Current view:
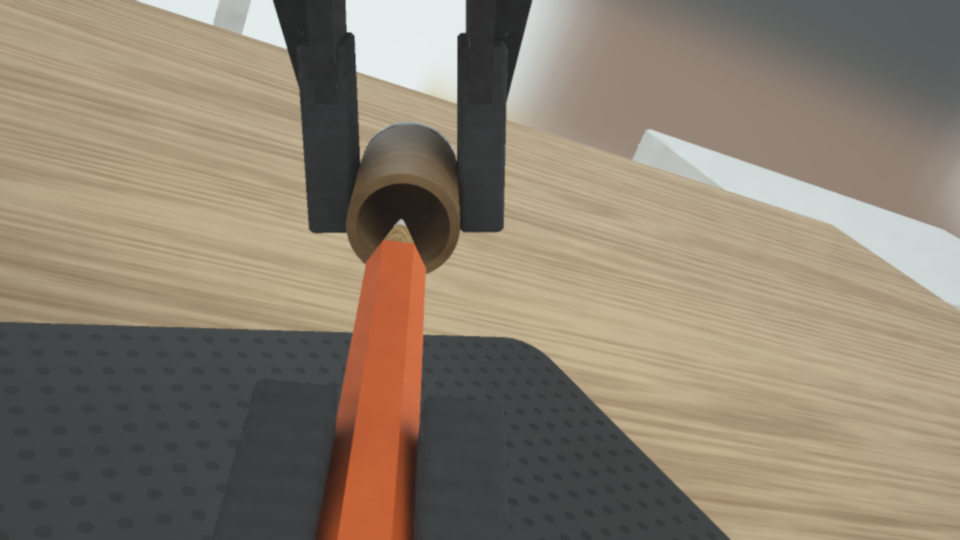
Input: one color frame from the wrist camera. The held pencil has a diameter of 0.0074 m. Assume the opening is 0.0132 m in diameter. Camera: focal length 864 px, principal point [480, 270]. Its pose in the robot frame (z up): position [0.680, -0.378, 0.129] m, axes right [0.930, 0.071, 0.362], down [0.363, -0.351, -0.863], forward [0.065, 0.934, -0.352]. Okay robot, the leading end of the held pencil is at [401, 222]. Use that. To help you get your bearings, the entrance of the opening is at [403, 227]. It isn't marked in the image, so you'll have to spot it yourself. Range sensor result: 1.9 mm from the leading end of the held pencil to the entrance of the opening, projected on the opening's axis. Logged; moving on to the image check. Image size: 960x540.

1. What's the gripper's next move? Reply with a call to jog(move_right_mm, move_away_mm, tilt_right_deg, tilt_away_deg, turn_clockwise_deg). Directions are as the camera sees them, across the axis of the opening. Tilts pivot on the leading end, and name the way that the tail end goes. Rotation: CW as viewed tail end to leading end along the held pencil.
jog(0.4, 1.6, 0, 0, 0)
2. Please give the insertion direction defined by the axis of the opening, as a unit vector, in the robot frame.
[-0.13, 0.99, 0.05]
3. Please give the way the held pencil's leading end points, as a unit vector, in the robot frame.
[-0.13, 0.99, 0.05]
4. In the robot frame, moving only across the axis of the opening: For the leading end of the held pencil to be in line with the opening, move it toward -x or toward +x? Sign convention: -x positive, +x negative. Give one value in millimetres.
-1
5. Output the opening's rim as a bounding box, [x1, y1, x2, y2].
[356, 183, 450, 269]
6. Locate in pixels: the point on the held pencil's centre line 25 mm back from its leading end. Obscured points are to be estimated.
[391, 308]
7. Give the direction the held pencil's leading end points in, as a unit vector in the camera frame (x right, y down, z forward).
[-0.04, -0.44, 0.90]
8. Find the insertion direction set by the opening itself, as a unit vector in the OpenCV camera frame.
[-0.04, -0.44, 0.90]
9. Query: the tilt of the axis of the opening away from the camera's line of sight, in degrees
23.2°
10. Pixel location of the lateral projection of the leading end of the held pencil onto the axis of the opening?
[402, 232]
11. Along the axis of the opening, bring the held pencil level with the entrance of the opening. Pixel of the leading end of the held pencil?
[401, 216]
